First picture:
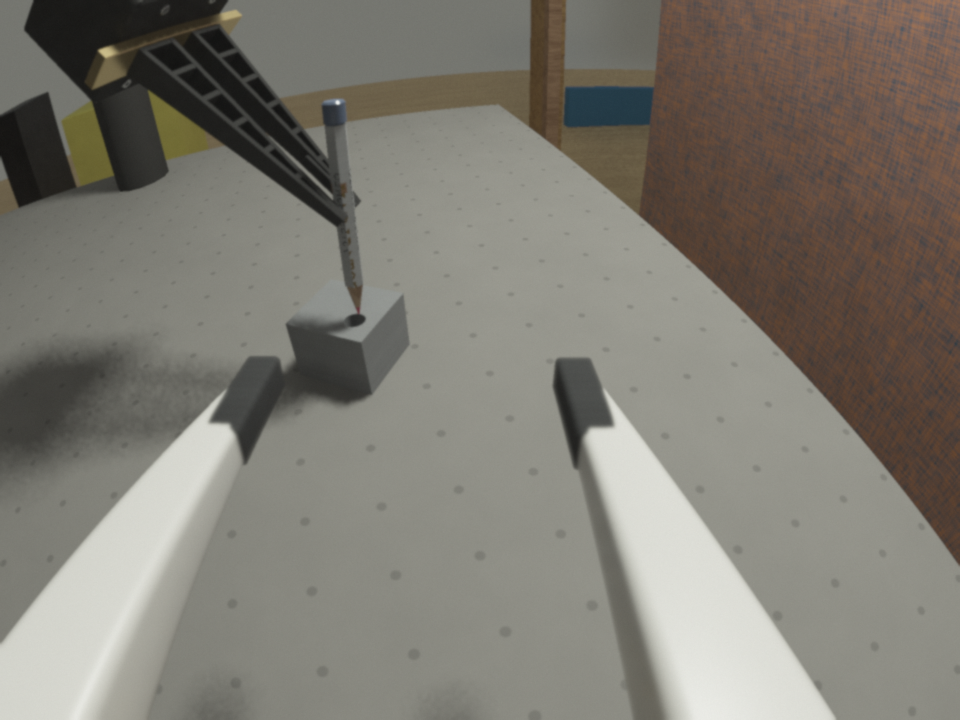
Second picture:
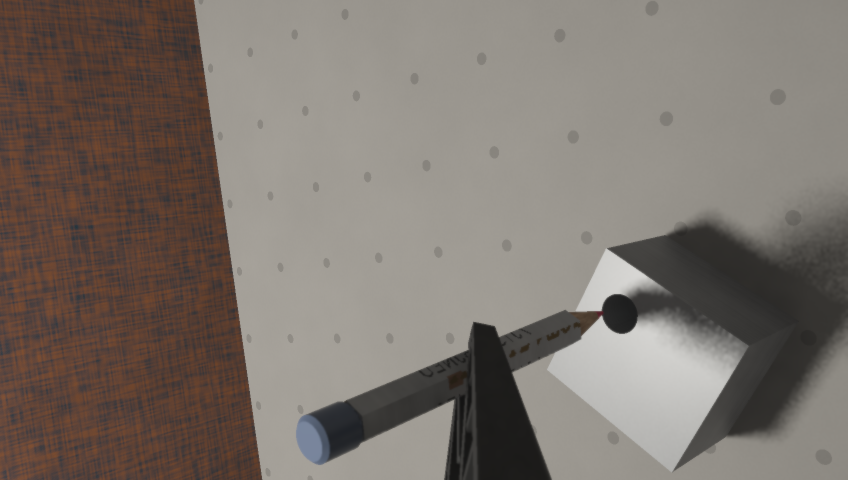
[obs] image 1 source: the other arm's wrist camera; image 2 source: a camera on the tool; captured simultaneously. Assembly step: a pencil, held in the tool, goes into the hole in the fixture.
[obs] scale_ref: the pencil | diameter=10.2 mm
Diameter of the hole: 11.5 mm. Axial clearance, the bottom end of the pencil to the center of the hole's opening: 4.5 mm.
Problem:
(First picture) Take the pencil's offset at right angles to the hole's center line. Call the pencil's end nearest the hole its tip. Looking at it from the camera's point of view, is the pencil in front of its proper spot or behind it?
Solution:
front

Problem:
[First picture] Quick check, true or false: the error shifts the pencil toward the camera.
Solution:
True

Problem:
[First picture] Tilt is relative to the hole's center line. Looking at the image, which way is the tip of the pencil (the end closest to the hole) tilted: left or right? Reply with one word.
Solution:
left

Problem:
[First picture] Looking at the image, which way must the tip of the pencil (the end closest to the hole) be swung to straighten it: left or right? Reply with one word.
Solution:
right

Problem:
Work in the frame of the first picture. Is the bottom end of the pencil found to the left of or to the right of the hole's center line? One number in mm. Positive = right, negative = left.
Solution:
3

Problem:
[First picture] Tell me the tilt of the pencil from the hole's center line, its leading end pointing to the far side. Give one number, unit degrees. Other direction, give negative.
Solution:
-4

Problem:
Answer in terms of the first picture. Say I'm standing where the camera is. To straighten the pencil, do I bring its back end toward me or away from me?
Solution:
Toward
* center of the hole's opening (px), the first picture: (354, 320)
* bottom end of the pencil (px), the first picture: (358, 313)
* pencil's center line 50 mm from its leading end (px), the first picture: (345, 219)
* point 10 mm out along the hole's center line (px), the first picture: (351, 303)
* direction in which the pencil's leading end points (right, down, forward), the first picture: [0.01, 0.80, 0.60]
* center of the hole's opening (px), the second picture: (619, 313)
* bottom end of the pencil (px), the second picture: (602, 312)
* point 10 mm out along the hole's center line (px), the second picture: (600, 320)
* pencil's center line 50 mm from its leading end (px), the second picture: (487, 362)
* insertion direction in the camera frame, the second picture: [0.68, -0.11, 0.72]
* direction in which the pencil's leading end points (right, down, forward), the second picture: [0.69, -0.18, 0.70]
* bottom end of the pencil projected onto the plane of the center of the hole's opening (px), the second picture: (610, 309)
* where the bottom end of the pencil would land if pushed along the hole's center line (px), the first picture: (360, 320)

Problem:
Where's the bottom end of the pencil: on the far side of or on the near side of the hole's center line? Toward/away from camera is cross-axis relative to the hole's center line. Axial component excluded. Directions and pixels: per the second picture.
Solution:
far side

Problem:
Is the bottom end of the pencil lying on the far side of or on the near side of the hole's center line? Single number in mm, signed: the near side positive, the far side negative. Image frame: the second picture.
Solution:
-2
